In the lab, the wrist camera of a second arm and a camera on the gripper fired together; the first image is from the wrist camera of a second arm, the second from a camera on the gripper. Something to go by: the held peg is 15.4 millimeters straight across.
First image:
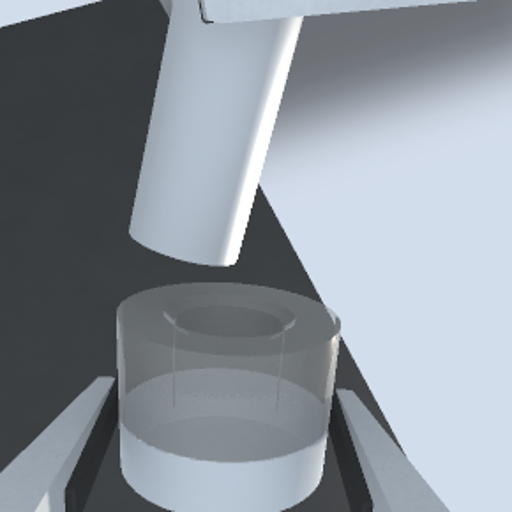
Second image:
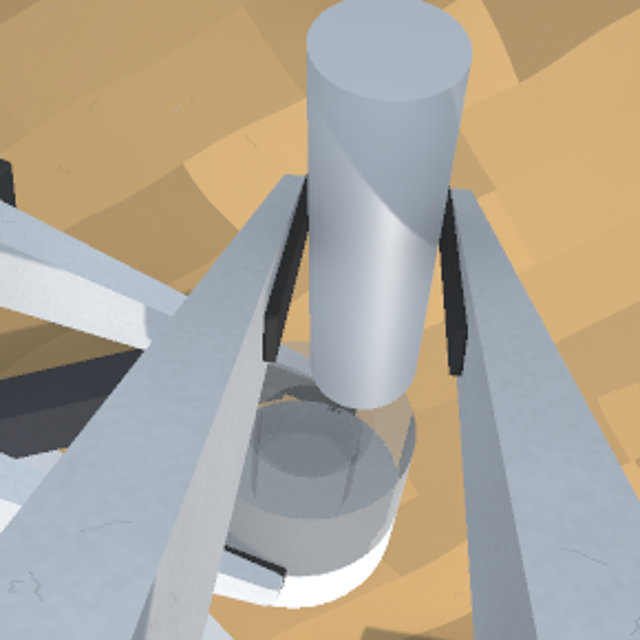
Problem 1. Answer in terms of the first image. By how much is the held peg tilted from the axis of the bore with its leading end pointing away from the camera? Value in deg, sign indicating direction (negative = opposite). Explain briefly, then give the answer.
If it were straight, the held peg would be seen about 77° from end-on
It's seen about 75° from end-on
Its tail end leans 77 - 75 = 2° towards the camera, so its leading end points away from the camera
So: 2
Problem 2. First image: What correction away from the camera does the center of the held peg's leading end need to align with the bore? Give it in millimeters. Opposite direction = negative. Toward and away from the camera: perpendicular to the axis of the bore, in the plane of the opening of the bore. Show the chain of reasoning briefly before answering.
The first image: leading end at (183, 244), bore at (230, 313)
The second image: leading end at (363, 360), bore at (310, 421)
Let g be the gap along the axis, d the offset away from the first image's camera, and s the offset to the right in the first image
s ≈ -6.8 mm
In the first image it looks 9.2 mm out along the axis: 0.95 g + 0.32 d + 0.01 s = 9.2
In the second image it looks 6.3 mm across the axis (right is positive): 0.98 d - 0.21 s = 6.3
Solving: g = 8.1 mm, d = 5.0 mm
So: -5.0
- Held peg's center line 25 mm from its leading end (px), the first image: (229, 50)
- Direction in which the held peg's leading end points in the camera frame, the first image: [-0.28, 0.85, 0.45]
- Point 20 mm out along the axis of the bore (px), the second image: (324, 326)
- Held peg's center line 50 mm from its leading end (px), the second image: (384, 106)
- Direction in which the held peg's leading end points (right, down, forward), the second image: [-0.09, 0.64, 0.76]
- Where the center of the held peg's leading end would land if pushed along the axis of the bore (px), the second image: (356, 396)
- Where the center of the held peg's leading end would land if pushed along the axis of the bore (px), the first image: (183, 300)
